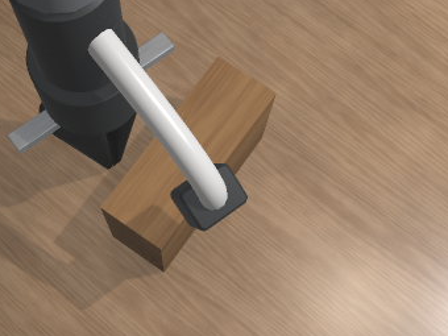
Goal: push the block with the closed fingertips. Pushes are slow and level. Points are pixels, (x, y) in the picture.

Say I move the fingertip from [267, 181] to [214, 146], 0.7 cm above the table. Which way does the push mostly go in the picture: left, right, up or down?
left

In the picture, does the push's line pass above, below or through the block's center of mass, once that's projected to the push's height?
Above it

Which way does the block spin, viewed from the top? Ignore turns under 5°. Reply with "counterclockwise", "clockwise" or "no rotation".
counterclockwise
